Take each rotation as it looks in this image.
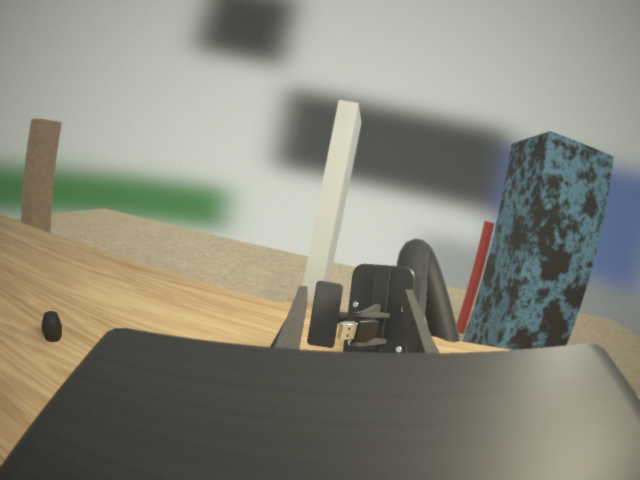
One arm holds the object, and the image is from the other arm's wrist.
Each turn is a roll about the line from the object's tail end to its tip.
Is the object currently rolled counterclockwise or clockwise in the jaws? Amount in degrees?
clockwise, 18°
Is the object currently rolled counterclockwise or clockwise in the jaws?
clockwise
